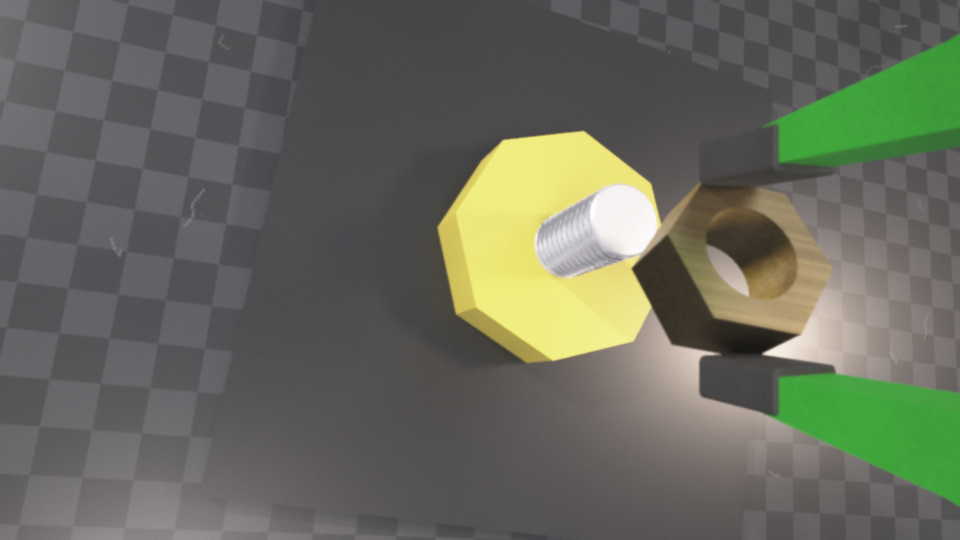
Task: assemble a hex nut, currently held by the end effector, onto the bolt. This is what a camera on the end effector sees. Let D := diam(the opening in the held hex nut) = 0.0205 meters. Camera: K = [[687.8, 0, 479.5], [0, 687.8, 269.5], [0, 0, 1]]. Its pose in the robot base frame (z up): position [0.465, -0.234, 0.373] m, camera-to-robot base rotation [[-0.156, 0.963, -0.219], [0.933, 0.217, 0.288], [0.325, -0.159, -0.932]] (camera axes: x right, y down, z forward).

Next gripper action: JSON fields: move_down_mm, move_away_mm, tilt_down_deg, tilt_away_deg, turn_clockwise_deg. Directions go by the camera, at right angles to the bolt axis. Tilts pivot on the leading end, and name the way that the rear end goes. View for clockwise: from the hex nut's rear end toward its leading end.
{"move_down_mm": -20.6, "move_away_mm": -0.5, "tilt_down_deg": 15, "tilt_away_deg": 0, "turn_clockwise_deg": 0}
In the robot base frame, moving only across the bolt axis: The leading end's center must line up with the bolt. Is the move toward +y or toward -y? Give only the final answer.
-y
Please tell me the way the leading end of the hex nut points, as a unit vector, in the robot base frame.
[0.24, 0.12, -0.96]
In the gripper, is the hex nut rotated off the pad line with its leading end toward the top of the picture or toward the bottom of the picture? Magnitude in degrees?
24° down
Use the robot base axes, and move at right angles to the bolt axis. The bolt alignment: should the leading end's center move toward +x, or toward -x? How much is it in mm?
17.9 mm -x
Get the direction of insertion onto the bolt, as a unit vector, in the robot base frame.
[0.00, 0.00, -1.00]
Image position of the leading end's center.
(707, 284)
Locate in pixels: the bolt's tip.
(625, 219)
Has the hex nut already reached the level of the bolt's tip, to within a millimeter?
No
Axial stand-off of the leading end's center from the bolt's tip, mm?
21.5 mm
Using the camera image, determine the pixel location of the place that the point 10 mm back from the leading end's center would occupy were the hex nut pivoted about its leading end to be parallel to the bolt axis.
(737, 278)
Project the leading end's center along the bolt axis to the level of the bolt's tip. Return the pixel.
(653, 296)
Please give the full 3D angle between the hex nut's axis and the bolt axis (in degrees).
15
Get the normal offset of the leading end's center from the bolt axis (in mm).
20.6
